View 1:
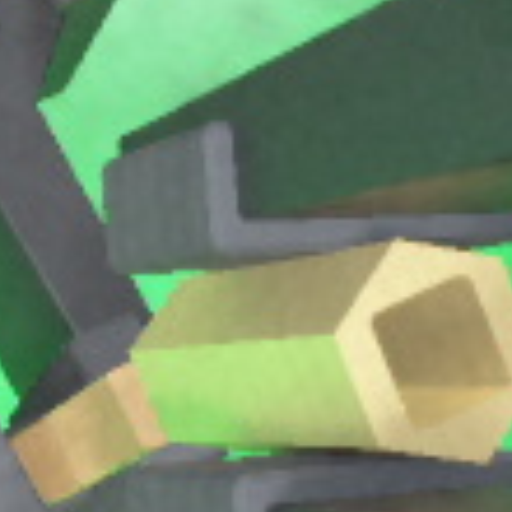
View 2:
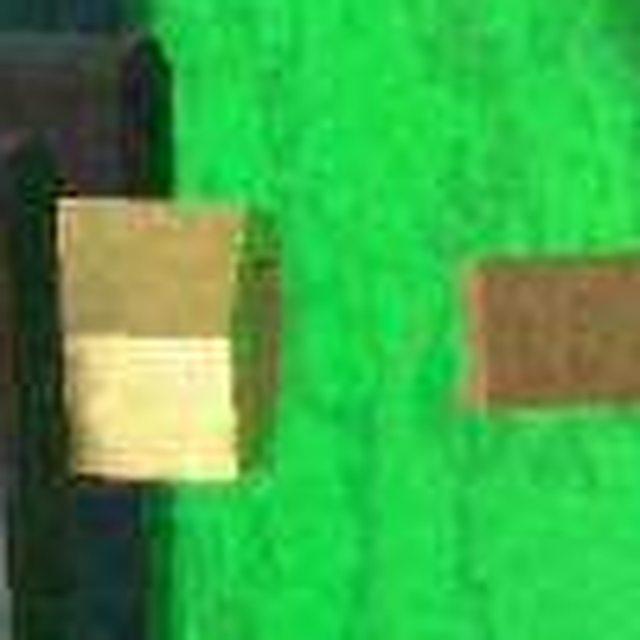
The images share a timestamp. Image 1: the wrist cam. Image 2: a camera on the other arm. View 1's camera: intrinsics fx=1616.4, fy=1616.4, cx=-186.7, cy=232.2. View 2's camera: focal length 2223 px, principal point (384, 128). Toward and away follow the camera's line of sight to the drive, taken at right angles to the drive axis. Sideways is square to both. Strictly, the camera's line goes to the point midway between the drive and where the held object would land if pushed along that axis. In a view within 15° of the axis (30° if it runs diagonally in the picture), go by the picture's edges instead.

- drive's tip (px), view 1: (160, 396)
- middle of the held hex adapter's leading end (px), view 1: (213, 365)
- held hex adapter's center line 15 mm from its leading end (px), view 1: (334, 358)
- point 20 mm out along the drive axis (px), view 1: (294, 316)
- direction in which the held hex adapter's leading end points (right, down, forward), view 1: [-0.24, 0.11, 0.96]
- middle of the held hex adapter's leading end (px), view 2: (262, 341)
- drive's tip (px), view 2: (472, 334)
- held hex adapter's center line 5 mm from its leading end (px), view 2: (145, 337)
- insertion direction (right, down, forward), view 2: [0.99, -0.03, 0.11]
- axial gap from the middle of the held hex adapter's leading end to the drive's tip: 8.8 mm
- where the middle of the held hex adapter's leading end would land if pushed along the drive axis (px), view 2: (472, 331)
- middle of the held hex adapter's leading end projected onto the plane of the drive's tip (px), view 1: (159, 397)
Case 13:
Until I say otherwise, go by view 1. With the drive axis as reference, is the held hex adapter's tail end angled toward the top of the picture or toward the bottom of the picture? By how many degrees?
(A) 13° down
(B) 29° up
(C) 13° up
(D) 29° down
A
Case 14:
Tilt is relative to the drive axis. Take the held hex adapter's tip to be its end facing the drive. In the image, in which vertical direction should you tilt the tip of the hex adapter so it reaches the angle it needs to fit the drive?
Down
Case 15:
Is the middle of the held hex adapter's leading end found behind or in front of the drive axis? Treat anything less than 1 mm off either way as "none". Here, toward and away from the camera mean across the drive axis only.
none
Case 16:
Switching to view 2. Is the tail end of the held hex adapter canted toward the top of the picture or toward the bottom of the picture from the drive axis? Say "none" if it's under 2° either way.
up
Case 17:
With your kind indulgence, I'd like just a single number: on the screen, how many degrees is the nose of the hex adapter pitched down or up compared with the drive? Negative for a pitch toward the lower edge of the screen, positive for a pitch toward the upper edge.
-4°
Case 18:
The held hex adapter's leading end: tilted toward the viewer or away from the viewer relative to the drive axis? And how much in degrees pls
13° toward
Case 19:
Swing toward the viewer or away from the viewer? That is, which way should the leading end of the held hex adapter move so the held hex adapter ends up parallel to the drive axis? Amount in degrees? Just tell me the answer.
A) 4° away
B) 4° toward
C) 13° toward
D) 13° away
D
